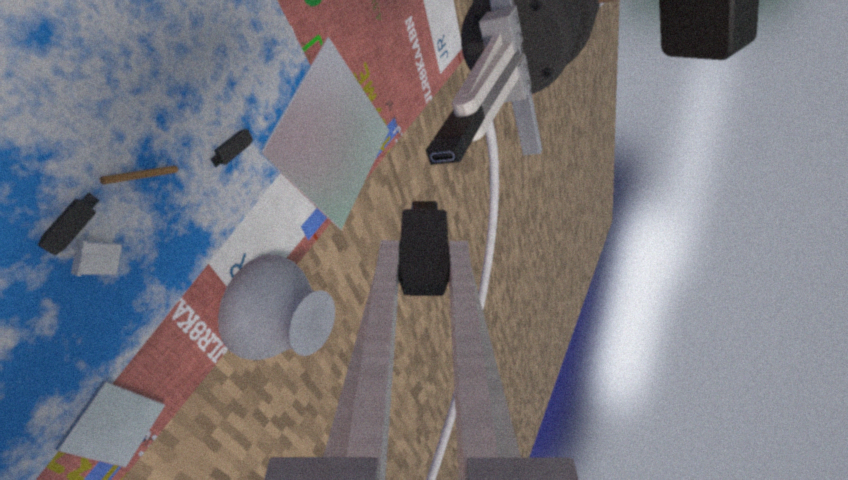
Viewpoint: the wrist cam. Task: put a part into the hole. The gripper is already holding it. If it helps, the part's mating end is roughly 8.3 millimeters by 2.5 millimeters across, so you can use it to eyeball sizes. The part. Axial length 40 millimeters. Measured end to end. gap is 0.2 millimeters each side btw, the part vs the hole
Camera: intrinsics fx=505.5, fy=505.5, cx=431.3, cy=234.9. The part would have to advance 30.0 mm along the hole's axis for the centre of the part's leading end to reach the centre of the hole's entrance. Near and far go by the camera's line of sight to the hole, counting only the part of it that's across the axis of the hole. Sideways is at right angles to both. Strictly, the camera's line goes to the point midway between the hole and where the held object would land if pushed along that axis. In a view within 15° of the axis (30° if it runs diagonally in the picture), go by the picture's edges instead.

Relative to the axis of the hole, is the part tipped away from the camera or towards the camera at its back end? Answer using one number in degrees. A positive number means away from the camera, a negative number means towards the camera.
-14

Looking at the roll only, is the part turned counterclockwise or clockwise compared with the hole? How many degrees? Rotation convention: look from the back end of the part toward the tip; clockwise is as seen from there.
clockwise, 18°

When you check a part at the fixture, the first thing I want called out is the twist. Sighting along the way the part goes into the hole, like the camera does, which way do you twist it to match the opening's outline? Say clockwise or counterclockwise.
counterclockwise

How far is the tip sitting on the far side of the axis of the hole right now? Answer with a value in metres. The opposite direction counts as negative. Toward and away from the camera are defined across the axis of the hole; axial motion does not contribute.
-0.003
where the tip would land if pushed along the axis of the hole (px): [453, 156]
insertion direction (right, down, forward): [0.33, -0.61, 0.72]
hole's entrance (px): [442, 156]

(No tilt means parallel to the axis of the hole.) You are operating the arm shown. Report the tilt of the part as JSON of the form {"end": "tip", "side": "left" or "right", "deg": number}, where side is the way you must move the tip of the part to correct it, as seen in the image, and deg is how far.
{"end": "tip", "side": "right", "deg": 15}

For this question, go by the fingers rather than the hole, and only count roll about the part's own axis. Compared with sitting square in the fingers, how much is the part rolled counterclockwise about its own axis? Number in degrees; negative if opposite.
0
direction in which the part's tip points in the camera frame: [-0.01, -0.57, 0.82]
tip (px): [424, 203]
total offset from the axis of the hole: 0.004 m
